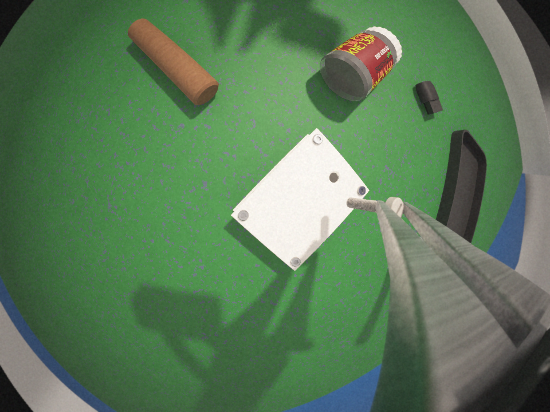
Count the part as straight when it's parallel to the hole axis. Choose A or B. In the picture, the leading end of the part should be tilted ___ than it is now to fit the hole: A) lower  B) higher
B

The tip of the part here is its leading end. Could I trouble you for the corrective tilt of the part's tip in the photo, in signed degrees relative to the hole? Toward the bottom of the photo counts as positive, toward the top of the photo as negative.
-3°

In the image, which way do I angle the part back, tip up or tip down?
Tip up

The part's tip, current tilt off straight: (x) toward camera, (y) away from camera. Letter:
x

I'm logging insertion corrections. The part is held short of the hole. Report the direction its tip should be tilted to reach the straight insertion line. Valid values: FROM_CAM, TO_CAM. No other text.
FROM_CAM

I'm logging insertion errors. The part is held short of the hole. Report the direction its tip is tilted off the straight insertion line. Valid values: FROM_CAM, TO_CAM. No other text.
TO_CAM

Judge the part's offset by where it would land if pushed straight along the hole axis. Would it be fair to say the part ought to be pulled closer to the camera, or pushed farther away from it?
pulled

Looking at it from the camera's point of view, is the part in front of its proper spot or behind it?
behind

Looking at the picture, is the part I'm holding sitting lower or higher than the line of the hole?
lower

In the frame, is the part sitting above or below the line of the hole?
Below
